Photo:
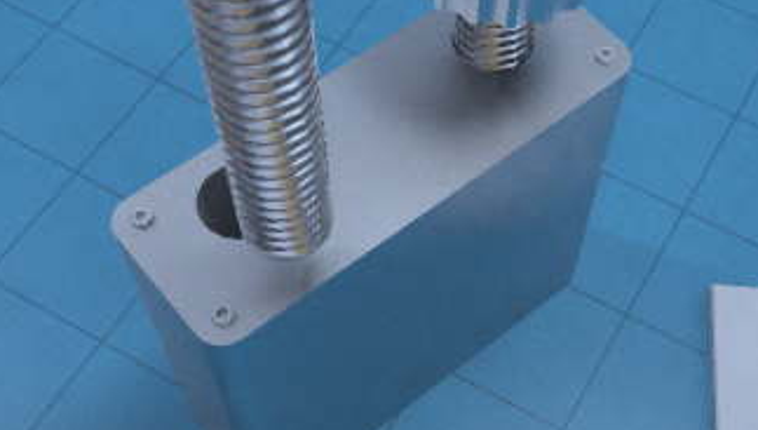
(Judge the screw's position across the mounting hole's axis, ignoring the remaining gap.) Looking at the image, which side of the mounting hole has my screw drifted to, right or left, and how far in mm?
Right, 7 mm
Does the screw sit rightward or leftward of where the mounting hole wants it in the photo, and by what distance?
Rightward, 7 mm
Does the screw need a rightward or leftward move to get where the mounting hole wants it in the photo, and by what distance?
Leftward, 7 mm
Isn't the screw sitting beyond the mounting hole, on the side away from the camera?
No
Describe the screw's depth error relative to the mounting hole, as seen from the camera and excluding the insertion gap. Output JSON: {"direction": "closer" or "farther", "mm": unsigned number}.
{"direction": "closer", "mm": 14}
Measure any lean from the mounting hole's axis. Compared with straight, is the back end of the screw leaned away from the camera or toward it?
Away from the camera
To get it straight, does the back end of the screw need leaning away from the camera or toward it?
Toward the camera
